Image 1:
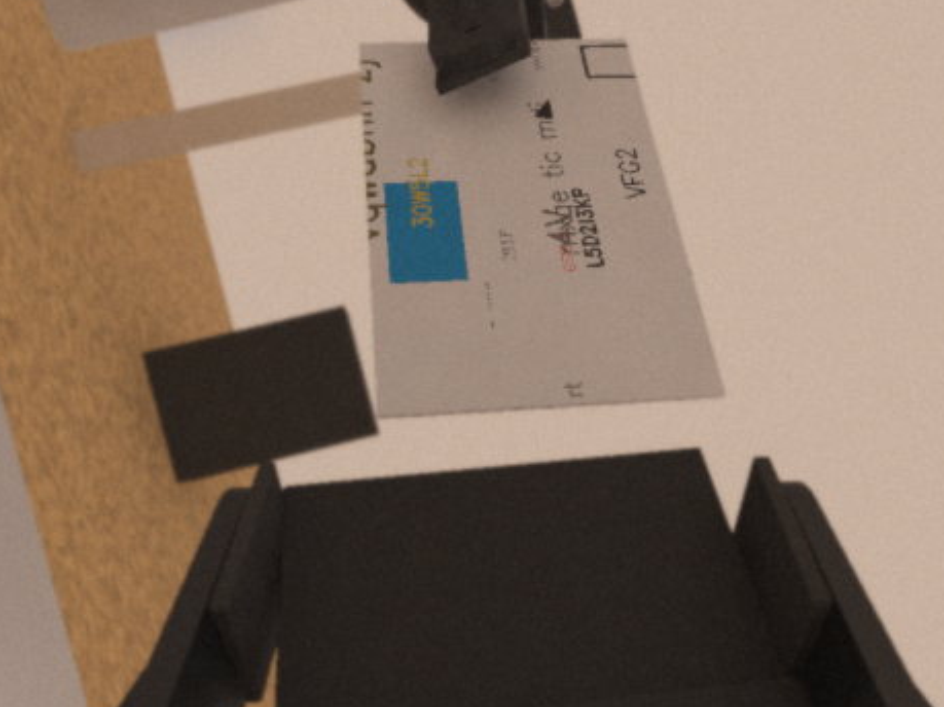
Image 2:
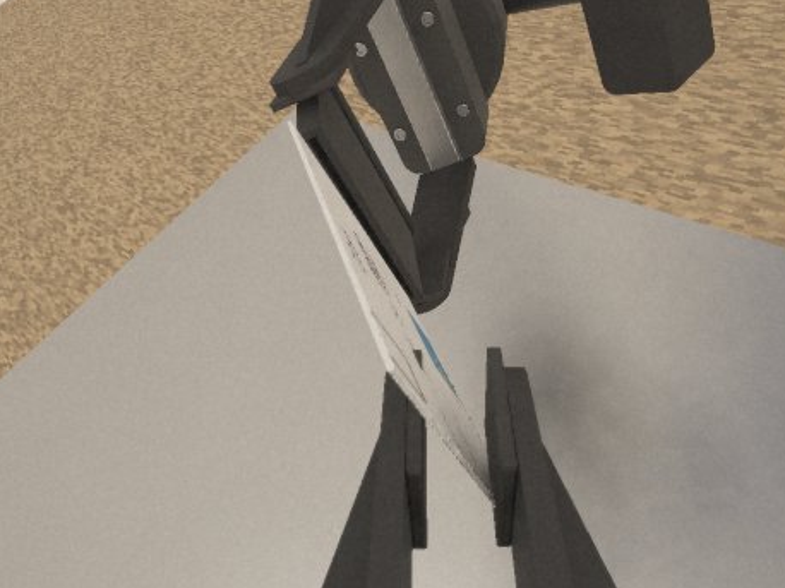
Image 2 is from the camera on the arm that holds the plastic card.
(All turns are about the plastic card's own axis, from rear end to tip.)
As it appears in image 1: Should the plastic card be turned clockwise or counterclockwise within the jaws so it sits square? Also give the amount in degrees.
25° counterclockwise
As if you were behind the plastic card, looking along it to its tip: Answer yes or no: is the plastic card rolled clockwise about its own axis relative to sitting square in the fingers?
No
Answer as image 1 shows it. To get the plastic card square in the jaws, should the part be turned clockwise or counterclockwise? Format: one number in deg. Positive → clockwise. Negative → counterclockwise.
-25
